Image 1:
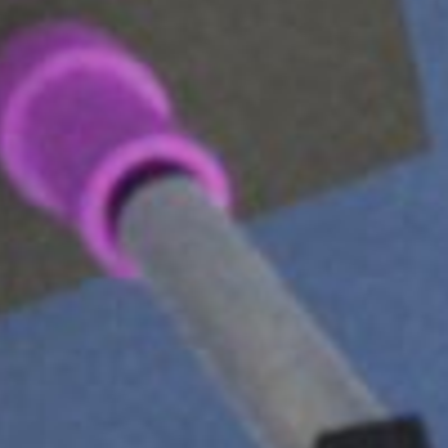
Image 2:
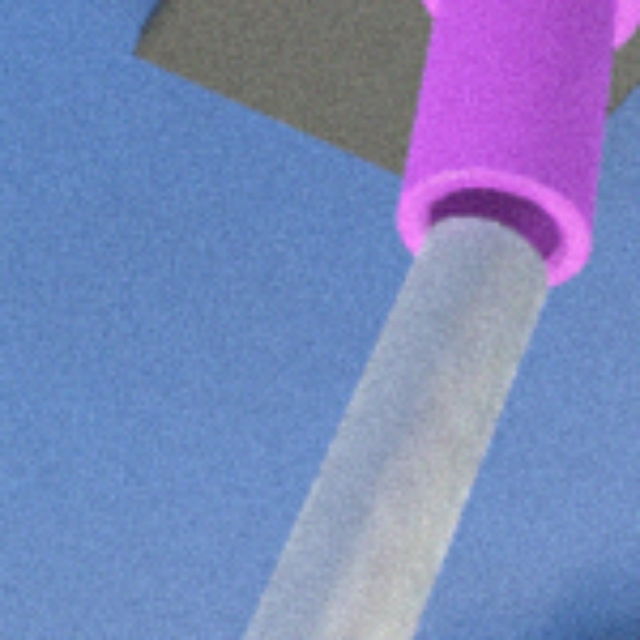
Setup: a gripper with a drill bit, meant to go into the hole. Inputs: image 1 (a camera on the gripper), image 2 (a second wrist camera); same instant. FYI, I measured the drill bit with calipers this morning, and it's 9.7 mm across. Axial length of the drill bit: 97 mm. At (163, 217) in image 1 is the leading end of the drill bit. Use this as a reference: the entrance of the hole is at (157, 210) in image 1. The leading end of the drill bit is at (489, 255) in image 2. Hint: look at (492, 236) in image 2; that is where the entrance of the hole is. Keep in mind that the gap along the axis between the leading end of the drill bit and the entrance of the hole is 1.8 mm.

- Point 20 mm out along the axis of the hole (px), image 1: (227, 287)
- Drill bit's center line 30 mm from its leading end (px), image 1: (296, 394)
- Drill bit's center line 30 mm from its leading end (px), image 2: (349, 588)
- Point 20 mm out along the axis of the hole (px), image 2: (457, 470)
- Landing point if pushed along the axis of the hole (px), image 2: (492, 236)
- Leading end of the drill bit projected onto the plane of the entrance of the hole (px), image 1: (157, 210)

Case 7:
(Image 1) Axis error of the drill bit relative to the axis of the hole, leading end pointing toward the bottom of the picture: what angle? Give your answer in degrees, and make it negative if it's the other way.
-10.8

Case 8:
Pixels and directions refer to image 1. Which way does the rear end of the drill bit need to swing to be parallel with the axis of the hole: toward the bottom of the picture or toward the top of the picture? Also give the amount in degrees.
Up, 10.8°

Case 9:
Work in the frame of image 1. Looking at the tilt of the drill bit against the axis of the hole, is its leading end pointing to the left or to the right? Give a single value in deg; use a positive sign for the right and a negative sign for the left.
-3.5

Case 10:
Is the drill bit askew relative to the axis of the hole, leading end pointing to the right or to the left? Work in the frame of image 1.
Left

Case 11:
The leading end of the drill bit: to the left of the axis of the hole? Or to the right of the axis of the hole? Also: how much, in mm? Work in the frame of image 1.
0.0 mm
